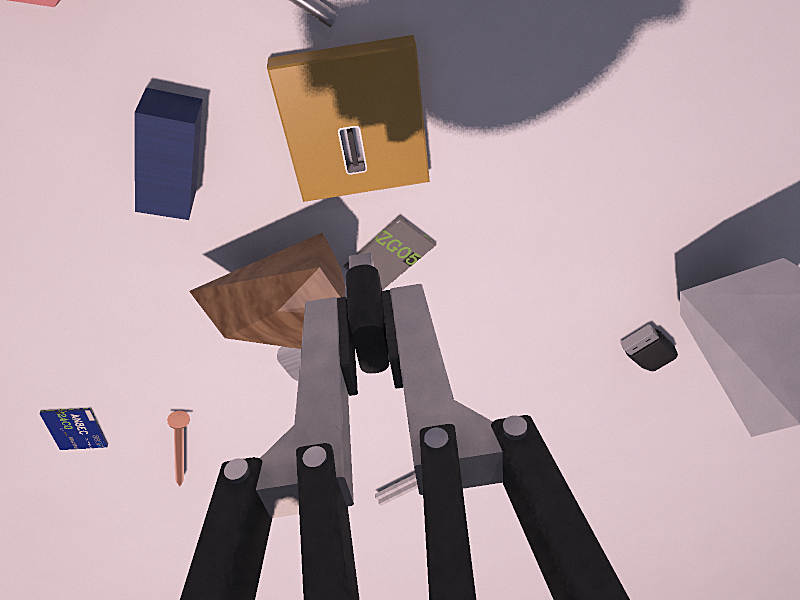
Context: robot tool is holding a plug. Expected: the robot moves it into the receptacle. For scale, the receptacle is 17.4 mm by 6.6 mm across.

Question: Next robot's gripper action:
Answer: It's lined up and straight, so push it straight in.

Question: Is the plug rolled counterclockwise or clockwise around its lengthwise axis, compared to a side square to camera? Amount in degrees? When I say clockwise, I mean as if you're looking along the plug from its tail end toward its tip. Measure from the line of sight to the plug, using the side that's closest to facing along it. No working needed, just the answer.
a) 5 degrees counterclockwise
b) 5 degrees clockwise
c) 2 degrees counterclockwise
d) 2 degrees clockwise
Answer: a
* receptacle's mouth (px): (352, 150)
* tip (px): (364, 277)
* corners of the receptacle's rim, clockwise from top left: (339, 129), (358, 126), (365, 170), (347, 173)
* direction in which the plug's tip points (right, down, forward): [-0.10, -0.68, 0.73]
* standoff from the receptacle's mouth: 69 mm
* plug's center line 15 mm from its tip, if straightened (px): (368, 315)
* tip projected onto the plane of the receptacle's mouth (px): (352, 150)
